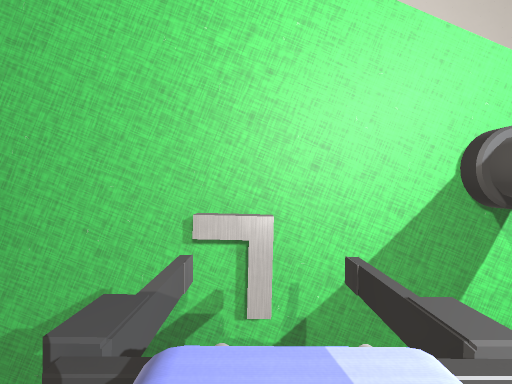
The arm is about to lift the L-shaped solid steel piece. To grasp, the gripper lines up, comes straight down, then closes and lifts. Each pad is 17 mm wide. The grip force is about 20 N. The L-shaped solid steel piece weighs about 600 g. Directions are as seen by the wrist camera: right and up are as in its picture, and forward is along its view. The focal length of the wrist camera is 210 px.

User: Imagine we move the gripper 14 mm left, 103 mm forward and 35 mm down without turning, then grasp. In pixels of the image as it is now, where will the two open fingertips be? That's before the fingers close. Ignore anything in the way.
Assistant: (208, 266) and (292, 267)

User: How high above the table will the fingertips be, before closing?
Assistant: 10 mm

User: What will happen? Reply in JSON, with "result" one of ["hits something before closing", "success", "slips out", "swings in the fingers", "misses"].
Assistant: {"result": "success"}

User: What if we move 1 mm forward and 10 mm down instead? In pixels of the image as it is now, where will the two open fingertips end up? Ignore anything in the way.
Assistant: (193, 283) and (344, 284)

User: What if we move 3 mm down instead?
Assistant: (193, 272) and (344, 274)
